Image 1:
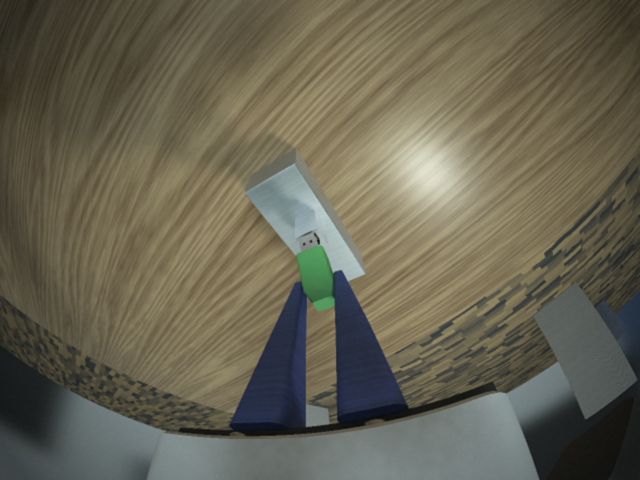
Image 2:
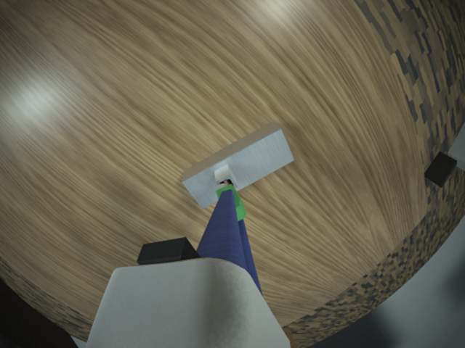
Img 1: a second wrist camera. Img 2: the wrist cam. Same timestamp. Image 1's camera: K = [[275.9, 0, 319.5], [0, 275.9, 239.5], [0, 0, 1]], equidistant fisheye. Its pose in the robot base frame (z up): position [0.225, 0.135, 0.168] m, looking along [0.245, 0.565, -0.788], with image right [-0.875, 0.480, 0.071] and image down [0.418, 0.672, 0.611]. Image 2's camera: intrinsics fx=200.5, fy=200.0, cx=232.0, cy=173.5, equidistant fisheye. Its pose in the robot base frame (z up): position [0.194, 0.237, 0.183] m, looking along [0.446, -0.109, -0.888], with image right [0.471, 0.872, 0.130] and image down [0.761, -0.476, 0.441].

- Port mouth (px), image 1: [311, 241]
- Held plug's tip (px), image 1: [308, 239]
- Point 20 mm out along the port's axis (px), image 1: [313, 268]
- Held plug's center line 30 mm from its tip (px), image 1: [320, 286]
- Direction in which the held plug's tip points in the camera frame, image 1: [-0.21, -0.67, 0.71]
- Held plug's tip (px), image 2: [223, 188]
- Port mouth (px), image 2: [227, 184]
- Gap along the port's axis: 2.2 mm
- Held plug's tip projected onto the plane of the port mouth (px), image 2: [223, 186]
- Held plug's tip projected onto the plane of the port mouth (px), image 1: [307, 237]
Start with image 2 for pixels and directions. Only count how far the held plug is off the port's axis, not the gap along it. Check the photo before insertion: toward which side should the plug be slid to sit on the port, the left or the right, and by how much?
The right, 3.1 mm
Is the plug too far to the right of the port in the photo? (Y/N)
N
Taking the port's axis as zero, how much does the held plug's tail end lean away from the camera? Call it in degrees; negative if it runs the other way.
-7
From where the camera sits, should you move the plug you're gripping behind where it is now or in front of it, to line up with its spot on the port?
In front
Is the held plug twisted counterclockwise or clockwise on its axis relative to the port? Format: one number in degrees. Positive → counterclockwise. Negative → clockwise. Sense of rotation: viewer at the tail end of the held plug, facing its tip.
-9
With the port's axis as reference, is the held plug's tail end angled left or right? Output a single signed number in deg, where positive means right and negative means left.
7
